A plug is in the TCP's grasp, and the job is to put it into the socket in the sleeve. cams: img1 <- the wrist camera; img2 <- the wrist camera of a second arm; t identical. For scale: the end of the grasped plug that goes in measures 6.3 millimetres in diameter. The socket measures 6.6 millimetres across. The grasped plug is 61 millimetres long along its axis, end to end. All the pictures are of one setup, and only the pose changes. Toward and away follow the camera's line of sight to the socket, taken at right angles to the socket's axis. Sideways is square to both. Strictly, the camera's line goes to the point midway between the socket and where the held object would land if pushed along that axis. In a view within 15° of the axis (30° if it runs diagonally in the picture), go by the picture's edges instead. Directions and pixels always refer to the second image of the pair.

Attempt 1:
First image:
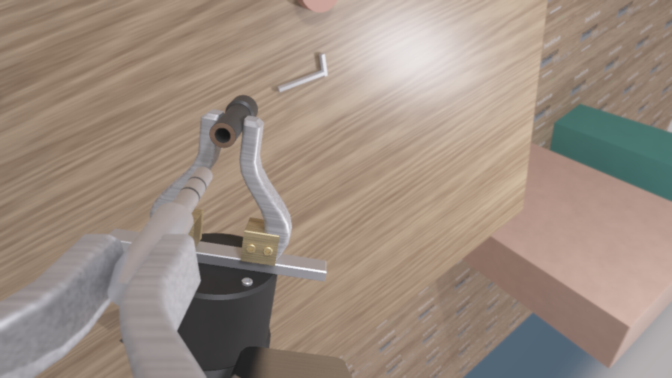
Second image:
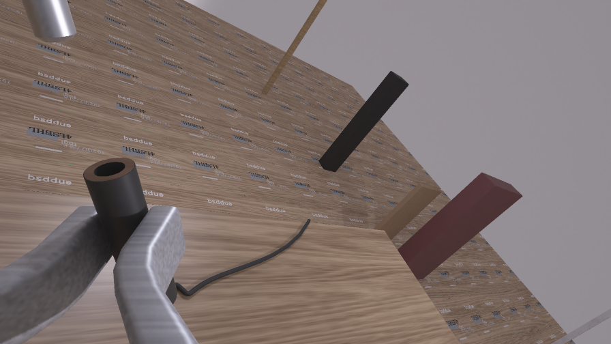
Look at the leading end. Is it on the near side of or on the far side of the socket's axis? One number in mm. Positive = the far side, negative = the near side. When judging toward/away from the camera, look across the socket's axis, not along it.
-4.3
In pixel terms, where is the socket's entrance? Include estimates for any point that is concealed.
(109, 169)

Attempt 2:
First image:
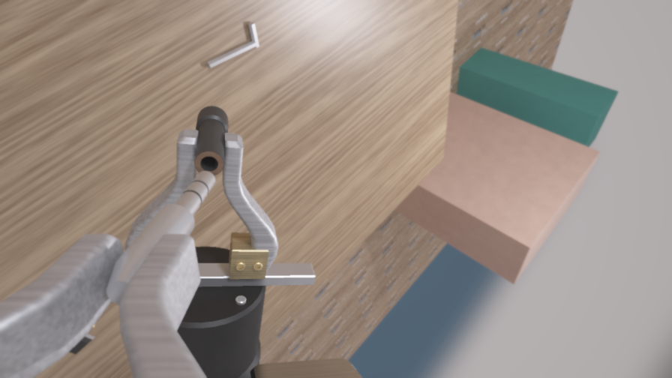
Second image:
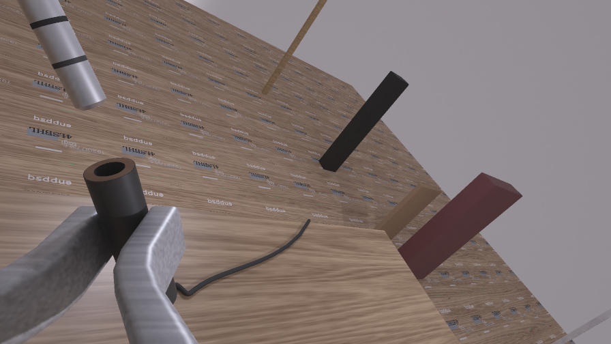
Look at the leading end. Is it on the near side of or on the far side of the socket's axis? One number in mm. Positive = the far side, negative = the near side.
1.8
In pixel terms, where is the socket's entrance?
(109, 169)

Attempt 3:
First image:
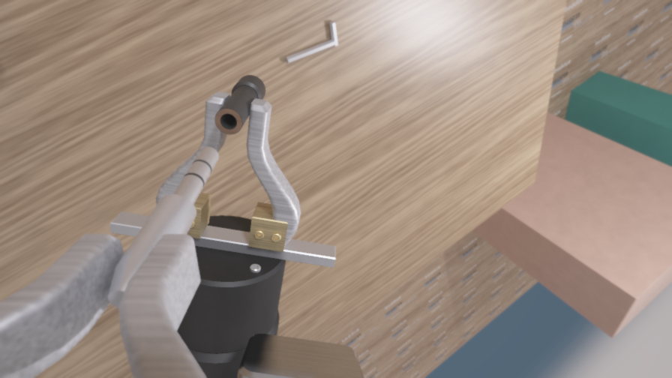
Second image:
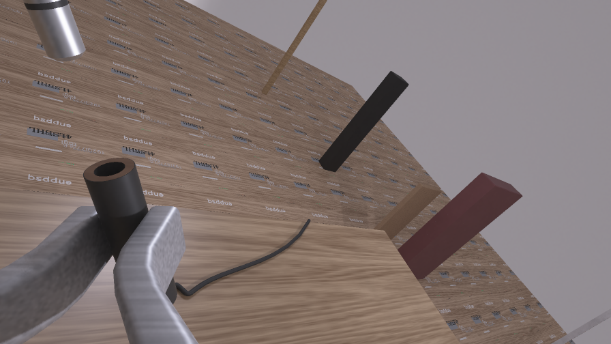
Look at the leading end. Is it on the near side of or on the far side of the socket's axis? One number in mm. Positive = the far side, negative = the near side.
-1.6
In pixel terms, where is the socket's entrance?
(109, 169)
